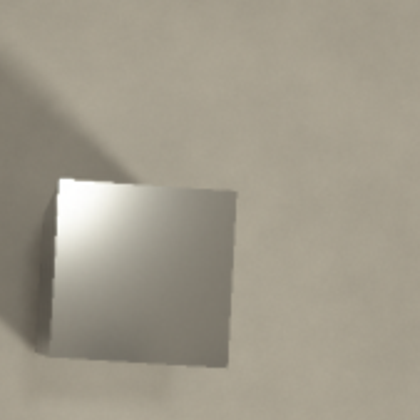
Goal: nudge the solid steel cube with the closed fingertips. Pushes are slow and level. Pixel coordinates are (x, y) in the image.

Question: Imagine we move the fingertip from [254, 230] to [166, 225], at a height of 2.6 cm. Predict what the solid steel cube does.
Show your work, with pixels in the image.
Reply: In the image, it goes mostly left.
The center of mass is at [123, 281].
The push's line passes above the center of mass.
Pushing left, above the center of mass, turns it counterclockwise.
Answer: It slides, and turns counterclockwise by about 15° (seen from above).
